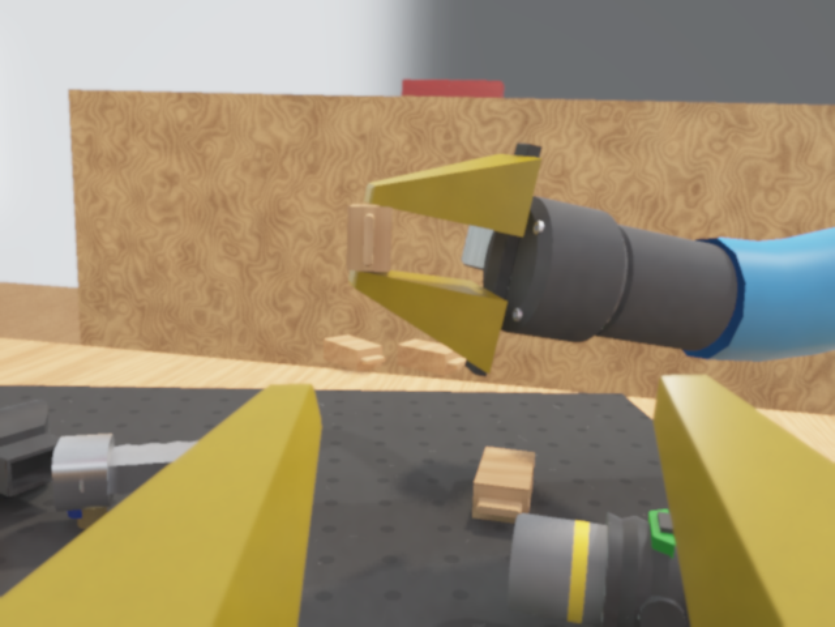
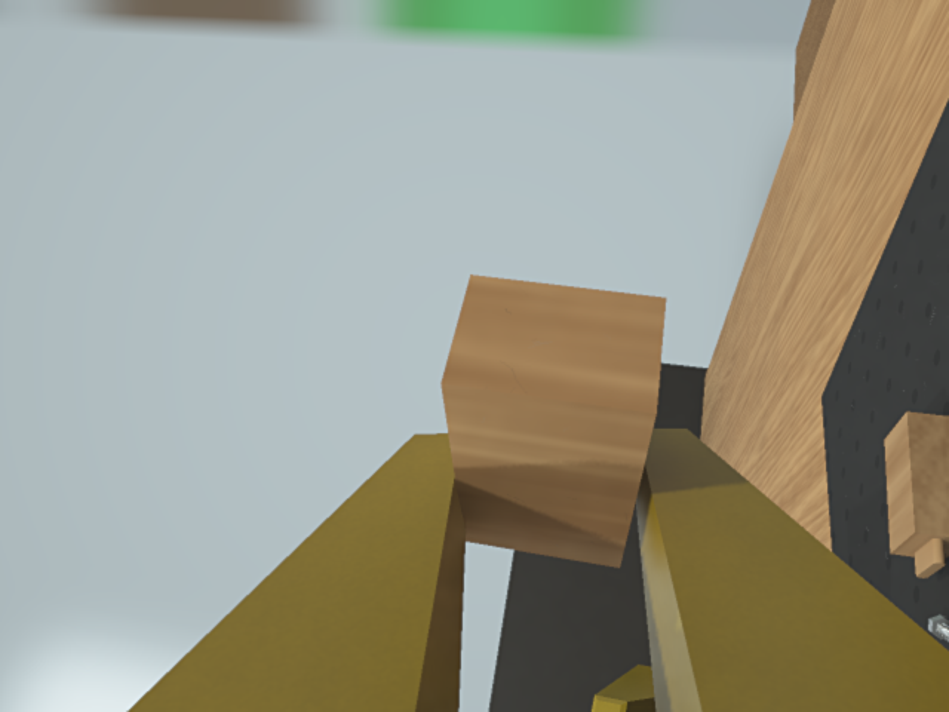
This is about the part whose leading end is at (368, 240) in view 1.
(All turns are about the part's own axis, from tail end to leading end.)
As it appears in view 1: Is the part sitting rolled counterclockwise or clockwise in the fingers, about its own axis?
Counterclockwise

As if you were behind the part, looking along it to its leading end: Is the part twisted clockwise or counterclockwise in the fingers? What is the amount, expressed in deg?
Clockwise, 10°

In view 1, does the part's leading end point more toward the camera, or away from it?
Toward

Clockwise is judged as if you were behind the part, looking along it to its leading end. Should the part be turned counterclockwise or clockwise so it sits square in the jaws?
Counterclockwise

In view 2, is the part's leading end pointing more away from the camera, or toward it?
Away
